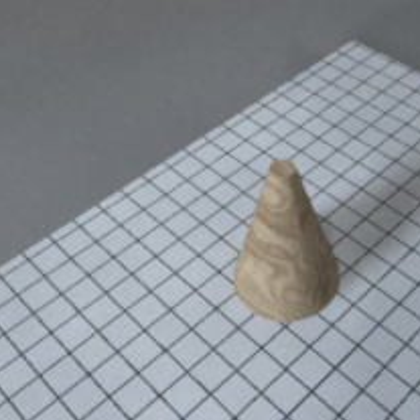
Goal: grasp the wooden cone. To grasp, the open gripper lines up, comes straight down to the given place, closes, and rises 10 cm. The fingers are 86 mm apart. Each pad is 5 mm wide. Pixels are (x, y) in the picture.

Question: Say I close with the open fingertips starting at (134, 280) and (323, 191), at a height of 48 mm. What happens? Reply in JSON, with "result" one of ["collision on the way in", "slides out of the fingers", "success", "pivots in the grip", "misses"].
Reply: {"result": "success"}
